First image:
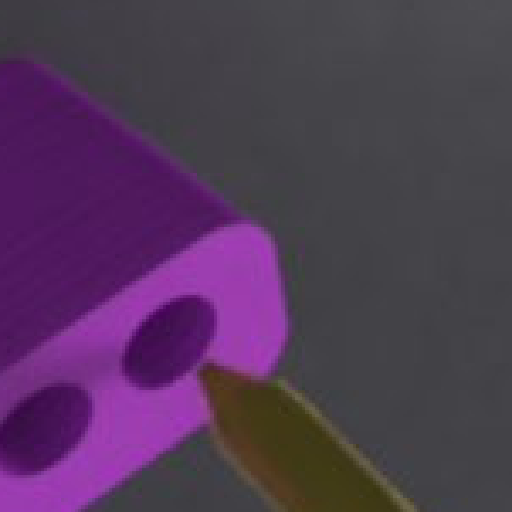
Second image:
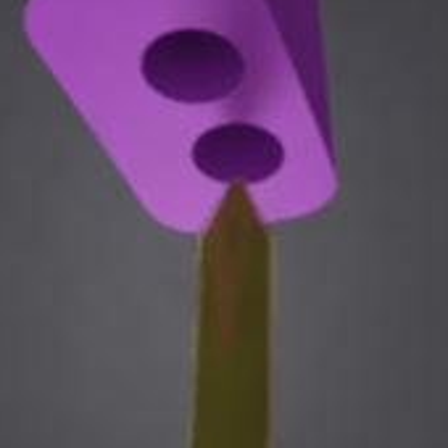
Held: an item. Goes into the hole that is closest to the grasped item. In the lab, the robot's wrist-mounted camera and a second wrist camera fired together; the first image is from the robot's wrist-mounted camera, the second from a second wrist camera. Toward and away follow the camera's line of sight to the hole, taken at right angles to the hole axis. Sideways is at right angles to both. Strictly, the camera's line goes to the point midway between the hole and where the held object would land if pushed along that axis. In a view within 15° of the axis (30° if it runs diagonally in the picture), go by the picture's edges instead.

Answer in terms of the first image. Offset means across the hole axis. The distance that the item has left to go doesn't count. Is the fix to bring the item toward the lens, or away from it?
Toward the lens, 0.9 mm.
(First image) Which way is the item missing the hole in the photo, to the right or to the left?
It's missing it to the right.
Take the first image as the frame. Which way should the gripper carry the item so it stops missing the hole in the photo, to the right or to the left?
It should carry it to the left.
